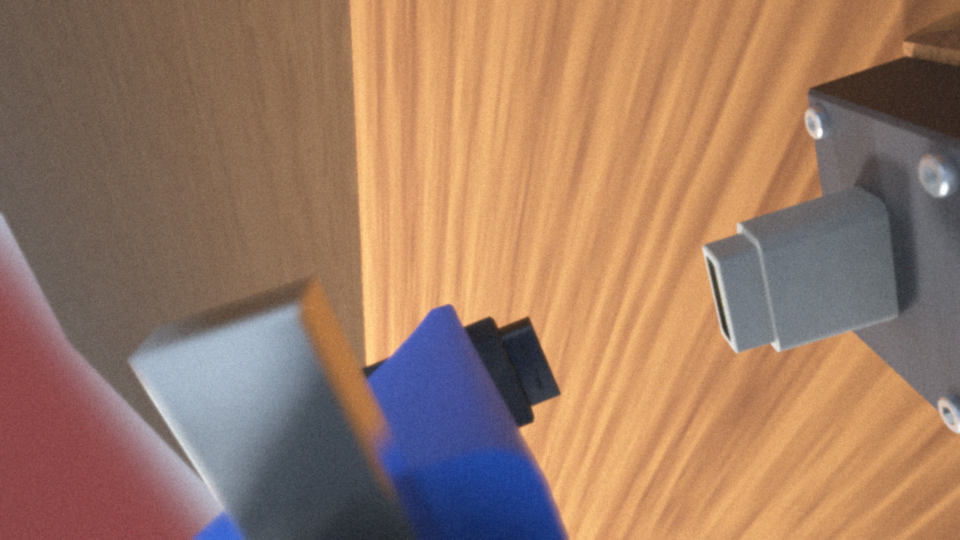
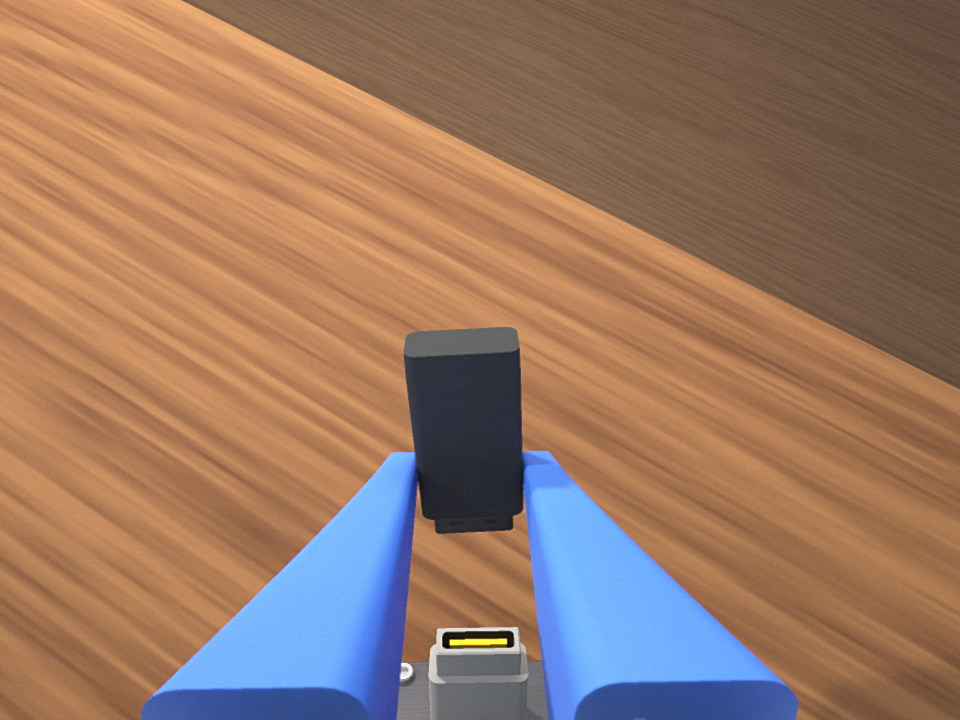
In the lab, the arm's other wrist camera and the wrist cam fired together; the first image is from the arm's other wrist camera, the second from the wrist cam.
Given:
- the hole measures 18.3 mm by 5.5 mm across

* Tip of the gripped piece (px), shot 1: [545, 355]
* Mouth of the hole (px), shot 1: [718, 299]
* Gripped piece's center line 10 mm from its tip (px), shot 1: [499, 374]
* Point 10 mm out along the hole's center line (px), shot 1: [668, 314]
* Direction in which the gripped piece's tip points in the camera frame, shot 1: [0.92, -0.38, -0.05]
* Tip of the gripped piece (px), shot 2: [474, 525]
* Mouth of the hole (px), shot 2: [478, 639]
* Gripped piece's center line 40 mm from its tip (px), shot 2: [463, 375]
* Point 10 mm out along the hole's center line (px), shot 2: [478, 609]
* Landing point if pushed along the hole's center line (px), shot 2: [474, 639]
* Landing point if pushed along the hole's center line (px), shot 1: [719, 302]

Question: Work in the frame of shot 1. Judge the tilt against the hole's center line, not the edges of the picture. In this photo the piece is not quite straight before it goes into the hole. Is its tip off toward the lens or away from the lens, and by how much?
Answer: Away from the lens, 3.0°

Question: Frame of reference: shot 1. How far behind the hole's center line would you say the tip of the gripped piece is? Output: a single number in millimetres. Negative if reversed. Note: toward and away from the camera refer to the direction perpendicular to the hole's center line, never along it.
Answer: 0.5

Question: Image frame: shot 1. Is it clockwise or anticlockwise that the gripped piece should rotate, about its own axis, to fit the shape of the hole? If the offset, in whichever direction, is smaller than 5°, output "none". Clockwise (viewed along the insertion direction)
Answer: none

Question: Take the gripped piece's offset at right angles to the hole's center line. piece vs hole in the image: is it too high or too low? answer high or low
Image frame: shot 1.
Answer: low

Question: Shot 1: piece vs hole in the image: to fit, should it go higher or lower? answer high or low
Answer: high

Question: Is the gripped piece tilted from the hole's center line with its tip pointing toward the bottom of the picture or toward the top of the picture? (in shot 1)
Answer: Up

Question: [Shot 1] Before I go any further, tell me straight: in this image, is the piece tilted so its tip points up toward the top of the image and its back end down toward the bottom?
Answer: Yes
